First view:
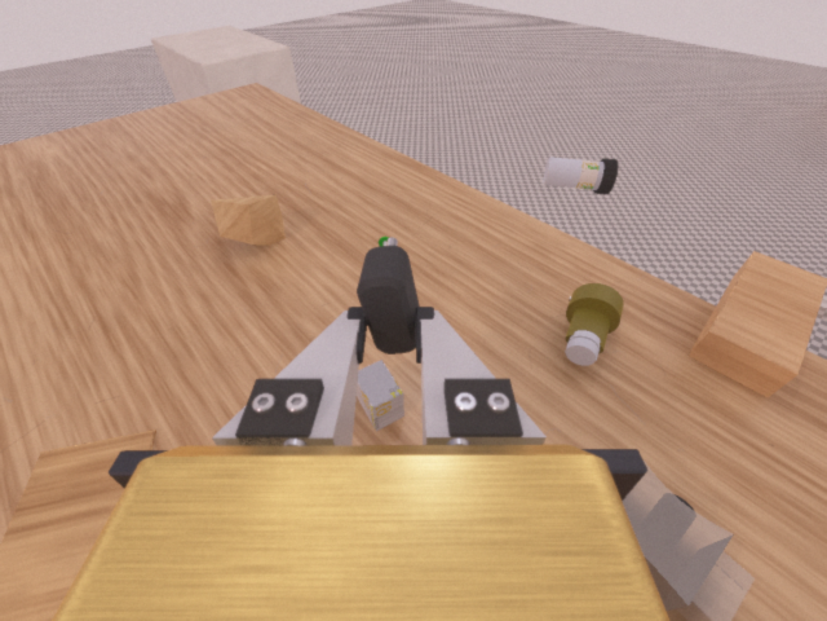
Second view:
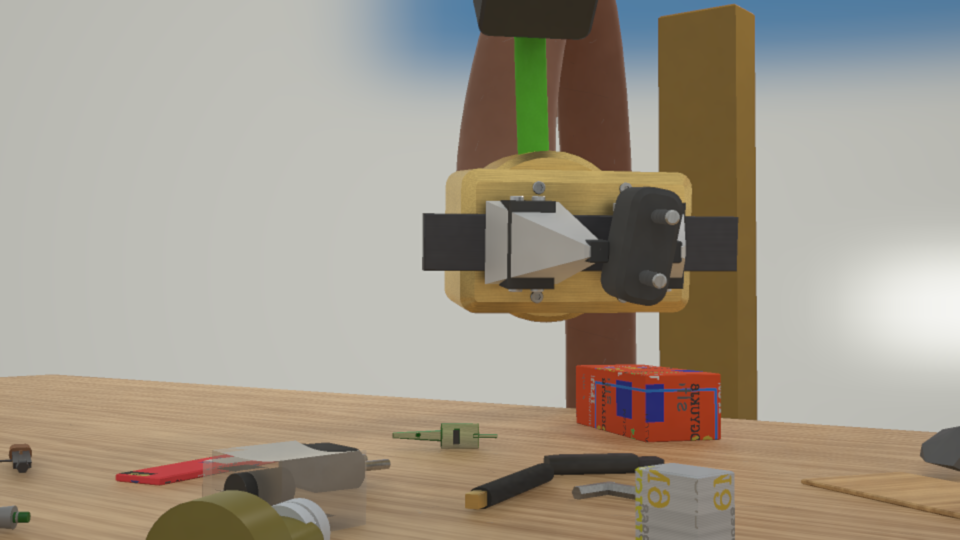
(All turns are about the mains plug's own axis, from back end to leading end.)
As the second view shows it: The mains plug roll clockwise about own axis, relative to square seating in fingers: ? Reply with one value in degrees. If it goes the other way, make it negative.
10
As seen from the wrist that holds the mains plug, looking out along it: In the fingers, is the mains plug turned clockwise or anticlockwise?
anticlockwise
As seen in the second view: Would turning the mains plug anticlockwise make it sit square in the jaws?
yes
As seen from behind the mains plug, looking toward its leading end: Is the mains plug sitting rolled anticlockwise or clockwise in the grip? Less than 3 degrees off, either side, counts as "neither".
anticlockwise
